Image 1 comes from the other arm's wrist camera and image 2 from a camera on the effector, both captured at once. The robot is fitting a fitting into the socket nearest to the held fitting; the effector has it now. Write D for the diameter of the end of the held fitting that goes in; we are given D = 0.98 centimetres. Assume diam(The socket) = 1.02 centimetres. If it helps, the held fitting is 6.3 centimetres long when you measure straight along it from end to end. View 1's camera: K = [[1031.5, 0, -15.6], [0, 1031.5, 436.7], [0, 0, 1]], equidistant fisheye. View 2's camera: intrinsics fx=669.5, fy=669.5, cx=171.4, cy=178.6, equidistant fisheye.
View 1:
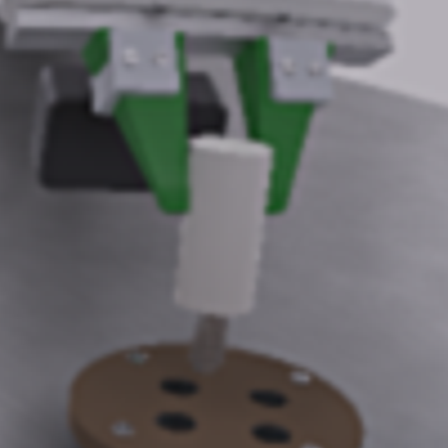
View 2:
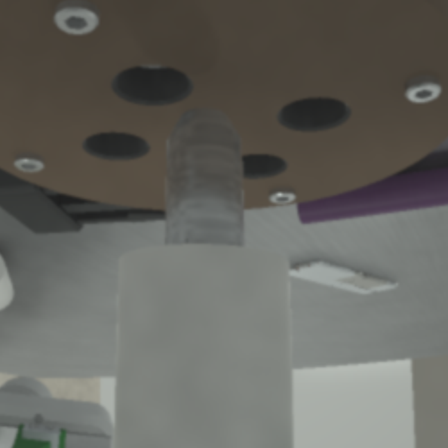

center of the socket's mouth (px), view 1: (179, 386)
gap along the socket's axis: 5.2 mm
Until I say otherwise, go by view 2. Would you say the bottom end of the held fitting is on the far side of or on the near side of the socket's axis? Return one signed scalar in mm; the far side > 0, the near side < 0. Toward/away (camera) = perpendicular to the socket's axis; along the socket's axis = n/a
-0.4
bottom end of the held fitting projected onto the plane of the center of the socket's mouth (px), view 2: (203, 85)
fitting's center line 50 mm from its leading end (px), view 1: (226, 195)
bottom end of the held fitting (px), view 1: (204, 368)
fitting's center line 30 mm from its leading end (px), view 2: (205, 346)
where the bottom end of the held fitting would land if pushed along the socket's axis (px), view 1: (202, 385)
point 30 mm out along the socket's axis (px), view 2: (147, 304)
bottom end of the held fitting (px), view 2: (203, 119)
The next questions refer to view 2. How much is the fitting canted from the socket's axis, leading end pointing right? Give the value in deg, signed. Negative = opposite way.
0
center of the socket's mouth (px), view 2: (152, 86)
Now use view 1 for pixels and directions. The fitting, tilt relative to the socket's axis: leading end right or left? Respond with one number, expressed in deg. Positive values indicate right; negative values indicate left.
0
